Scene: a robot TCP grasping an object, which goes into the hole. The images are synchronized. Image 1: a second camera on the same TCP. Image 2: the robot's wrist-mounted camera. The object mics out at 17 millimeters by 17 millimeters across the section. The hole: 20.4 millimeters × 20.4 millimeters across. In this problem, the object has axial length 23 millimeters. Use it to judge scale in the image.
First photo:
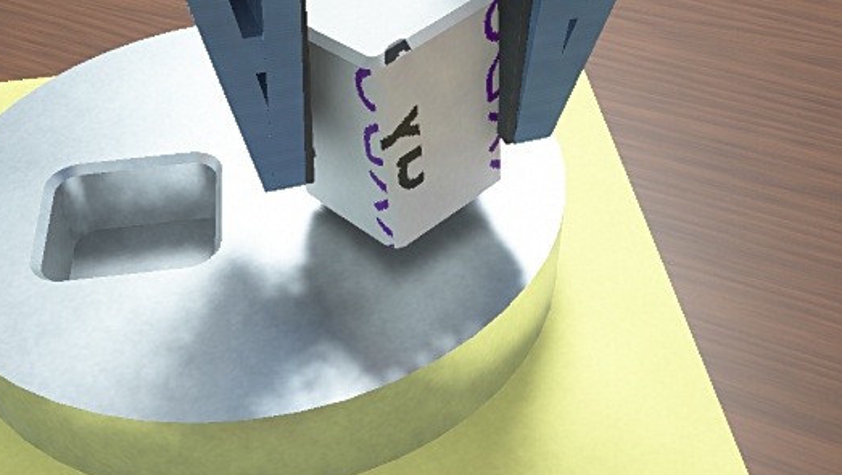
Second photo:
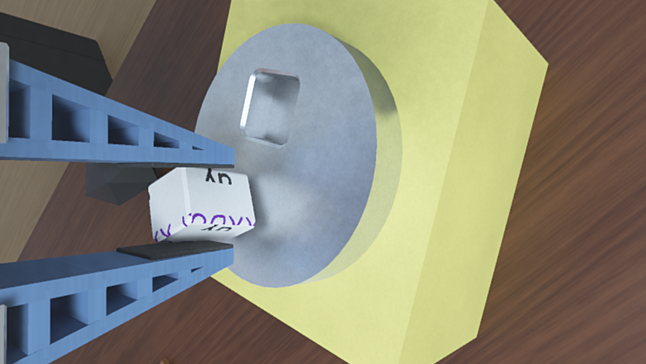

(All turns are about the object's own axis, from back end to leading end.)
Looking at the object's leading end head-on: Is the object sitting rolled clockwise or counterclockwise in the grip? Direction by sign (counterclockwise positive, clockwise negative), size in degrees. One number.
-23
